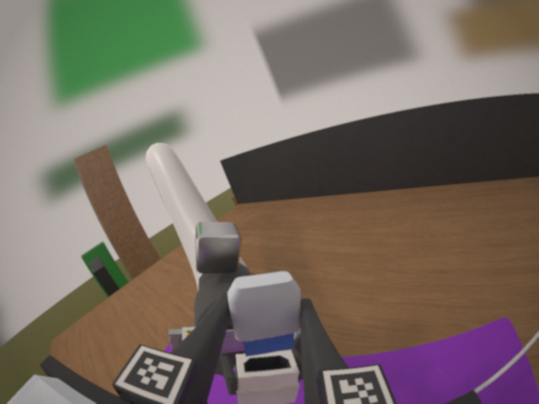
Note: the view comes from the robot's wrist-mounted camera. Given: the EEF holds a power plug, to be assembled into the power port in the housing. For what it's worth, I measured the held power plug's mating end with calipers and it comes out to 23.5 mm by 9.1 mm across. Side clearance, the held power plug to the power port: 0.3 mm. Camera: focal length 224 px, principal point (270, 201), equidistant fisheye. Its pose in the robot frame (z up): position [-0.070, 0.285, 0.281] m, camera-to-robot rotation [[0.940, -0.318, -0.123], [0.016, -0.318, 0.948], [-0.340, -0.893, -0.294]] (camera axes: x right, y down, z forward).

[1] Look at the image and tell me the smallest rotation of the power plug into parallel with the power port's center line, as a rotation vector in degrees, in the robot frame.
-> [-1, 5, 0]
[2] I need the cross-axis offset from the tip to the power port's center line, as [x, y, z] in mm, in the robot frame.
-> [-0.2, 2.0, -0.2]
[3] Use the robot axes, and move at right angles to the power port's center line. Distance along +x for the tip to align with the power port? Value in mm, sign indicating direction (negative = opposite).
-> -0.2
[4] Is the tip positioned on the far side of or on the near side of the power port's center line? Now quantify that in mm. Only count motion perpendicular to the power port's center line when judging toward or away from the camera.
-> 2.0 mm to the near side
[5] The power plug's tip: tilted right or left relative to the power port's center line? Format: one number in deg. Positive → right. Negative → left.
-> 5
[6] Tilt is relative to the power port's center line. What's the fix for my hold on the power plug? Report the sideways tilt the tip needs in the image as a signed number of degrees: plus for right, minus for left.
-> -5°
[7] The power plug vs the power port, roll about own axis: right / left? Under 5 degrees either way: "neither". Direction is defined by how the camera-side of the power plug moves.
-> neither
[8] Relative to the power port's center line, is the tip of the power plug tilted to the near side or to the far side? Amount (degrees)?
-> 1 degree to the far side
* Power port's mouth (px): (266, 363)
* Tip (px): (268, 346)
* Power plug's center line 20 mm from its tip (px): (265, 318)
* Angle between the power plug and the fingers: 89 degrees
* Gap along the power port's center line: 17.0 mm
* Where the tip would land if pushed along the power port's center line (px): (266, 366)
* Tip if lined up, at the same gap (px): (268, 343)
